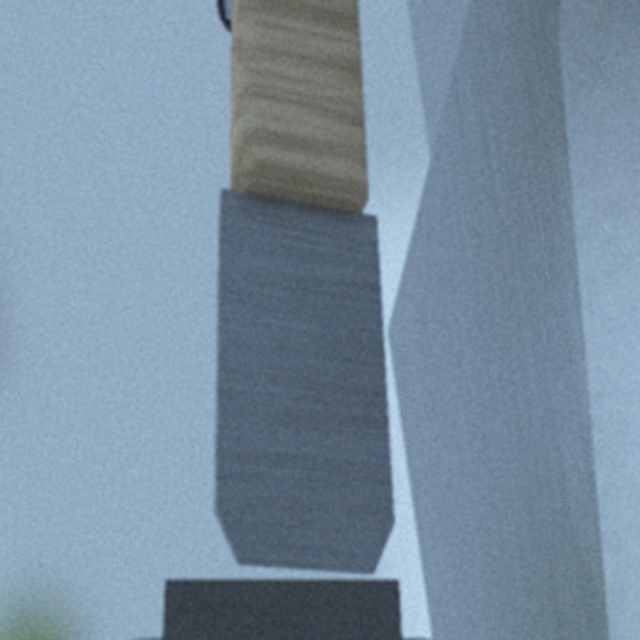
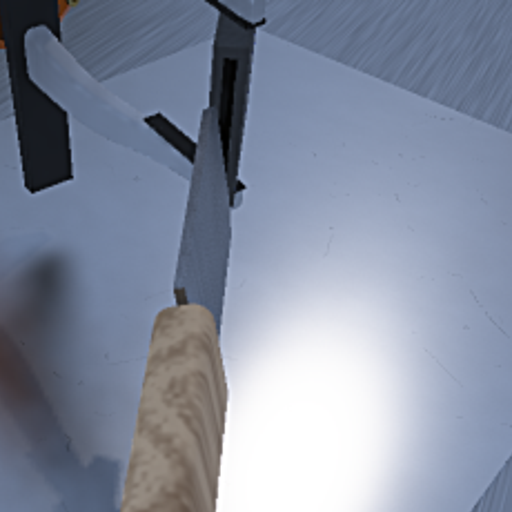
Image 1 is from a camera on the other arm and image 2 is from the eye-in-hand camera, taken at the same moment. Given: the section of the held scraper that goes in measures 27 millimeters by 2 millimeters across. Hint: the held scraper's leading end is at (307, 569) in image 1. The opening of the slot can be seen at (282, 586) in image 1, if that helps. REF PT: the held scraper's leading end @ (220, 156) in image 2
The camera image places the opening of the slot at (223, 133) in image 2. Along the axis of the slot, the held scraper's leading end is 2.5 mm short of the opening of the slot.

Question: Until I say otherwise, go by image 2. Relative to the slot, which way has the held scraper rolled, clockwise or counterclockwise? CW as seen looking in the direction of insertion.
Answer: Counterclockwise
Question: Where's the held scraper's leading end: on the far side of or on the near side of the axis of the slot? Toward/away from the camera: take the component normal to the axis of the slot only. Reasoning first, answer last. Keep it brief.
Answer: Image 2: tip at (220, 156), slot at (223, 133)
Image 1: tip at (307, 569), slot at (282, 586)
Let g be the gap along the axis, d the offset away from image 2's camera, and s the offset to the right in image 2
s ≈ 0.2 mm
In image 2 it looks 4.3 mm out along the axis: 0.46 g + 0.89 d = 4.3
In image 1 it looks 2.4 mm out along the axis: 0.95 g + 0.02 d - 0.31 s = 2.4
Solving: g = 2.5 mm, d = 3.5 mm
Final answer: Far side
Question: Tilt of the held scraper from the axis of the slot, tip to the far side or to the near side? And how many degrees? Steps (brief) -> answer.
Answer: Tip at (220, 156)
50 mm back along its center line: (200, 301)
If it were straight, that would be at (197, 303)
The difference has a component of 2.6 px to the near side
At about 4.54 px/mm, that's 2.6 / 4.54 = 0.6 mm
Its back end leans asin(0.6 / 50) = 1° that way, so its tip points to the far side
Final answer: 1° to the far side
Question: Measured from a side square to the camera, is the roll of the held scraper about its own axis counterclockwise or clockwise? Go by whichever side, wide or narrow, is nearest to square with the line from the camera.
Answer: Counterclockwise
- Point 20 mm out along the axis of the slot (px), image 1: (282, 458)
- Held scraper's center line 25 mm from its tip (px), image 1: (303, 415)
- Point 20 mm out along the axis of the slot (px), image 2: (215, 186)
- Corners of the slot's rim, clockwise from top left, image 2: (223, 58), (237, 59), (224, 197), (212, 196)
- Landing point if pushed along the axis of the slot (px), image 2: (221, 150)
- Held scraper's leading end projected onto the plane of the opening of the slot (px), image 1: (307, 585)
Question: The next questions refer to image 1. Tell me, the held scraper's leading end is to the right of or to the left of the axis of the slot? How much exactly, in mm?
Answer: 3.6 mm right
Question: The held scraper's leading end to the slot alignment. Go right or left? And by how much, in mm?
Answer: 3.6 mm left
